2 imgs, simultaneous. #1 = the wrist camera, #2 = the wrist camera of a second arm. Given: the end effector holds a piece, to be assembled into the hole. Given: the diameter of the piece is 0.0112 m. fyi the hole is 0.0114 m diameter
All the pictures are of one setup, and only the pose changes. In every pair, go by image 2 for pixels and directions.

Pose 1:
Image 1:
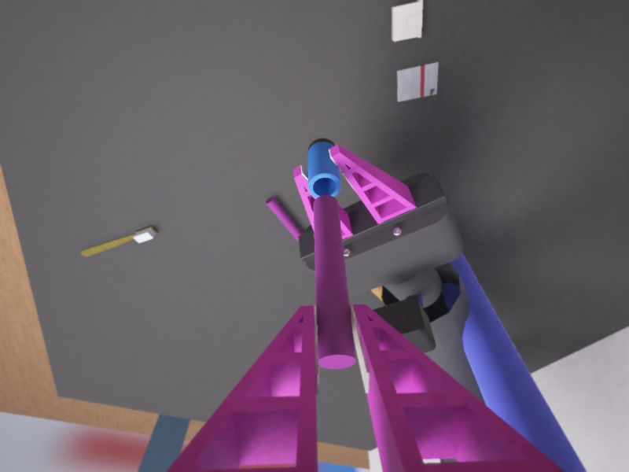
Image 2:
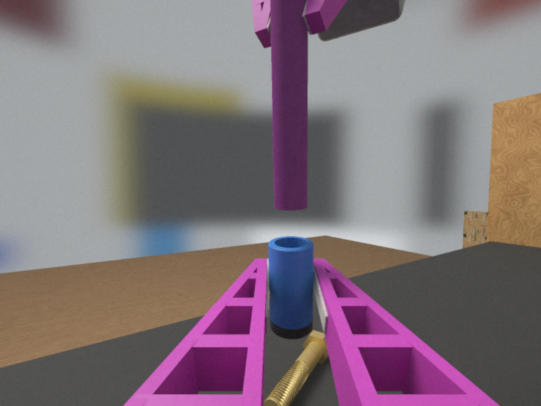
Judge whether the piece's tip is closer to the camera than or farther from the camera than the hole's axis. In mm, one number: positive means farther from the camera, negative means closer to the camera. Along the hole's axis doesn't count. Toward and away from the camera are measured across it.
0

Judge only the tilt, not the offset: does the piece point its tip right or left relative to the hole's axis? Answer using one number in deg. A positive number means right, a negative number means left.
0

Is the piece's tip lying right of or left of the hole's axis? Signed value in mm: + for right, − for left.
0

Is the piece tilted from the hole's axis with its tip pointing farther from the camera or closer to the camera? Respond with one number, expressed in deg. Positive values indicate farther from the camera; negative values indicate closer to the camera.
0
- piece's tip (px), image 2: (290, 207)
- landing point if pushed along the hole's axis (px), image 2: (290, 242)

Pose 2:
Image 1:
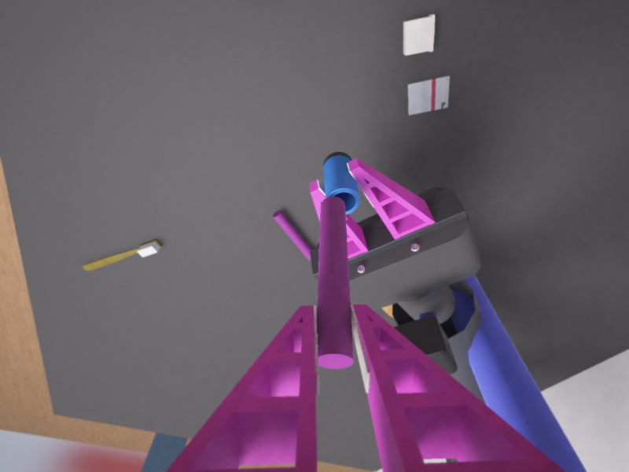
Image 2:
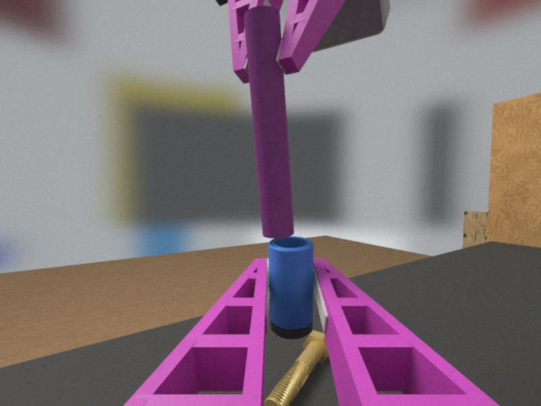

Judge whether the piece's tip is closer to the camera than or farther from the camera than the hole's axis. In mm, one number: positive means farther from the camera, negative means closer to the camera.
2

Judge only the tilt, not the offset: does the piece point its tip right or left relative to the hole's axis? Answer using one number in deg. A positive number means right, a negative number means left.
3

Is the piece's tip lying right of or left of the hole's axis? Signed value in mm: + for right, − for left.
-4

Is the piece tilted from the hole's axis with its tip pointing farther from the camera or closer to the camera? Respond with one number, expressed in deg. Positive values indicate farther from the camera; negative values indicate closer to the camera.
-1
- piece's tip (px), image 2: (278, 233)
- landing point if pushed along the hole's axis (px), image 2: (278, 240)
